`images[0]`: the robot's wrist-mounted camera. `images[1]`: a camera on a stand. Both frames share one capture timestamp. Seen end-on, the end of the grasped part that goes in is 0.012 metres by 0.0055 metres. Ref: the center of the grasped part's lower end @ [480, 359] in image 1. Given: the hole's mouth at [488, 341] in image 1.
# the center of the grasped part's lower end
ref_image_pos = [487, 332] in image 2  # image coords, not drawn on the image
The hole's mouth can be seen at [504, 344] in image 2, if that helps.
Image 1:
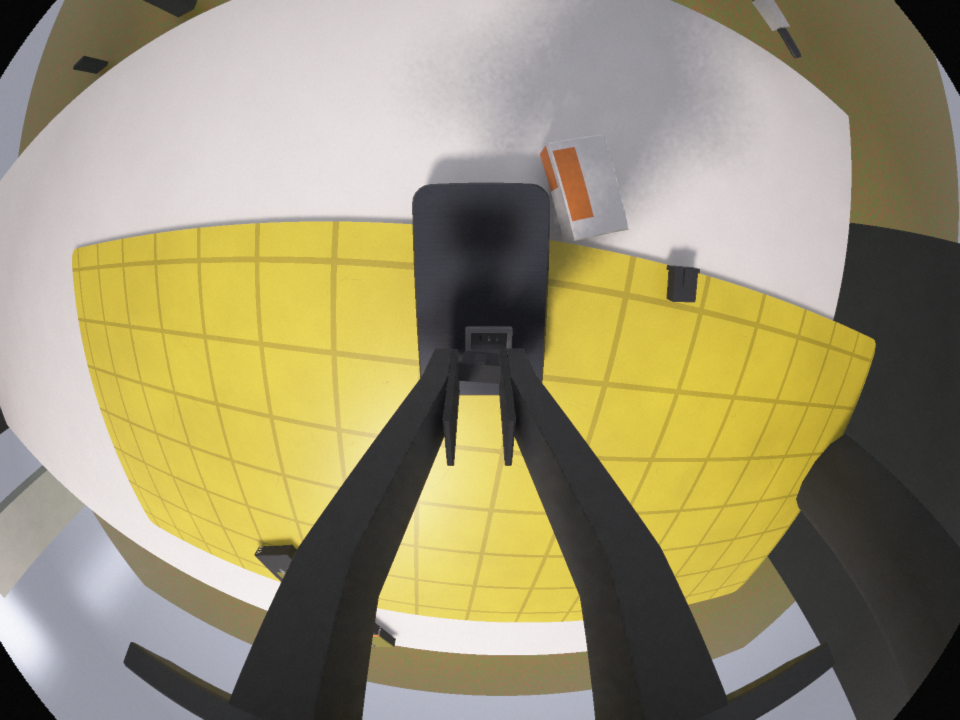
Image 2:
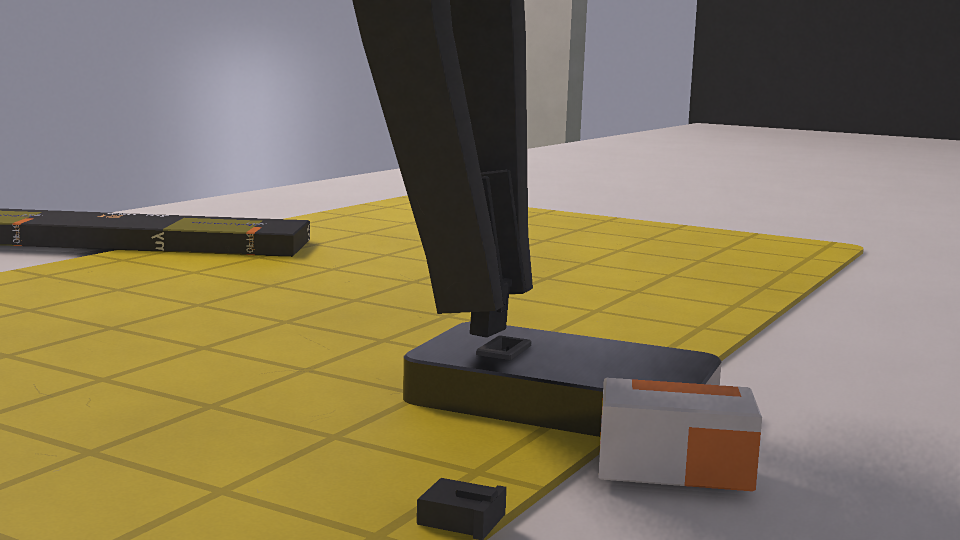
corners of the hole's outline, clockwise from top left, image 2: [484, 348], [502, 337], [523, 340], [506, 351]
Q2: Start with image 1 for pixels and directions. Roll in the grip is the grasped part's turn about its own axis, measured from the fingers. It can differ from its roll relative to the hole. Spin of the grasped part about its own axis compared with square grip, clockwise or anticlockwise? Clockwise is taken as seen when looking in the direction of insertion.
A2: clockwise
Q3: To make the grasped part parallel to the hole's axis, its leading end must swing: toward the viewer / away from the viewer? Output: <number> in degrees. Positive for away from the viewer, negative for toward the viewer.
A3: -2.1
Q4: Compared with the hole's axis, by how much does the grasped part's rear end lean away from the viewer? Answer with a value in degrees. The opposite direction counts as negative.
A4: -2.1
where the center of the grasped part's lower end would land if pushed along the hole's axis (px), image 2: [487, 338]
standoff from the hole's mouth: 0.0019 m
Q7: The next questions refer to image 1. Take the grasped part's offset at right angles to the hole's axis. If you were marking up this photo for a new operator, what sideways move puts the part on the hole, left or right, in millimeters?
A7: Right, 2.9 mm
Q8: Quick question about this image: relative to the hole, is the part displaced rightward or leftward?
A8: It's displaced leftward.
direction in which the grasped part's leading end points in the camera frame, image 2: [-0.07, 0.98, 0.19]
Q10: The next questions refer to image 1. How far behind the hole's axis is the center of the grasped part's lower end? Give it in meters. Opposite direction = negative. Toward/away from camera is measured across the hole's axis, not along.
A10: +0.0060
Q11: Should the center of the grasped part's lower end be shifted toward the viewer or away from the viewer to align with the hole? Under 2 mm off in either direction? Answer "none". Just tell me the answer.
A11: toward
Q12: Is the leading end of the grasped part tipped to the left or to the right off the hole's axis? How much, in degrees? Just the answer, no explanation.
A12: right, 1.4°
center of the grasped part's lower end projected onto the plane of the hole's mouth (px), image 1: [480, 357]
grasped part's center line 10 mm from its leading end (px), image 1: [479, 368]
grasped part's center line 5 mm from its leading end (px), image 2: [489, 314]
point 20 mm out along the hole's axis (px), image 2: [507, 272]
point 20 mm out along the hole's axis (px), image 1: [489, 361]
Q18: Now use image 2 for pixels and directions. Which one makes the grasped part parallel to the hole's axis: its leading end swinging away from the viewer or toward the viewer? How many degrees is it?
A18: away, 0.5°
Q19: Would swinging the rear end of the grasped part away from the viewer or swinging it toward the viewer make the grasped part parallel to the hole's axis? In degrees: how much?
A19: toward, 0.5°
